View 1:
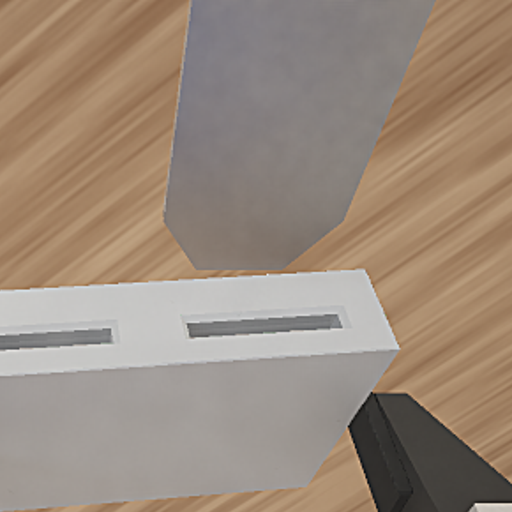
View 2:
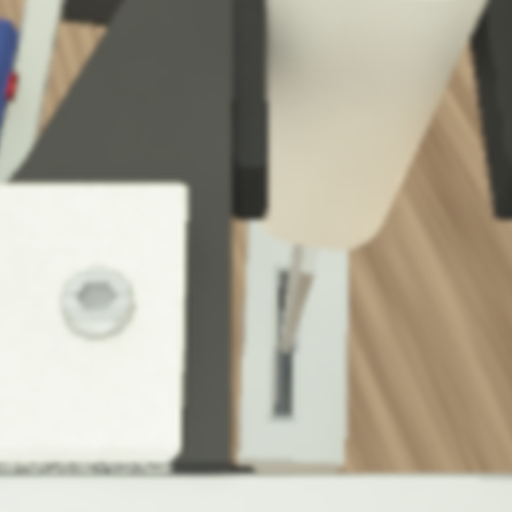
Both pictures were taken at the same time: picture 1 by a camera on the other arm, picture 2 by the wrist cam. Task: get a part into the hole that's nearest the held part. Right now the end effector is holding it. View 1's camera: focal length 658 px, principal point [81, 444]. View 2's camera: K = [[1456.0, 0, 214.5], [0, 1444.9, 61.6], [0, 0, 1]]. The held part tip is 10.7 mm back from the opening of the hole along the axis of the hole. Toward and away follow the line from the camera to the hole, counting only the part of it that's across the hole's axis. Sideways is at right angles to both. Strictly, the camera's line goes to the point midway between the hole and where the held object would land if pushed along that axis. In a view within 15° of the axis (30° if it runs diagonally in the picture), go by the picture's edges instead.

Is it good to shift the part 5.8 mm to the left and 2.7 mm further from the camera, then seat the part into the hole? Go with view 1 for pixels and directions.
Not yet. That move goes the wrong way. Roll the part 5° anticlockwise, as seen from its rear end. Shift the part 5.8 mm to the right and 2.7 mm further from the camera. Then push it straight in.
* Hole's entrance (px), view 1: [266, 321]
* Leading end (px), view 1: [238, 267]
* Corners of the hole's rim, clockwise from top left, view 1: [187, 319], [339, 309], [345, 324], [190, 334]
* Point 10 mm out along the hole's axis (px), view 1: [285, 270]
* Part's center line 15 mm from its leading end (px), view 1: [266, 165]
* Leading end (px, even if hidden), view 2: [291, 288]
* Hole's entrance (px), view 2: [285, 341]
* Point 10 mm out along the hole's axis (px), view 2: [288, 332]
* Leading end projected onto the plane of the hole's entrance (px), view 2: [288, 300]
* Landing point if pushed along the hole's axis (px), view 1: [222, 323]

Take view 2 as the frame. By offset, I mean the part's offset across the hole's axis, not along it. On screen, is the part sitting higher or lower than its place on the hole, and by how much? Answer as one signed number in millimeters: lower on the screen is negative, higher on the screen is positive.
+6.4 mm

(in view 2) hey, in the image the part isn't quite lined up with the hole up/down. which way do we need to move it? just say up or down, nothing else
down
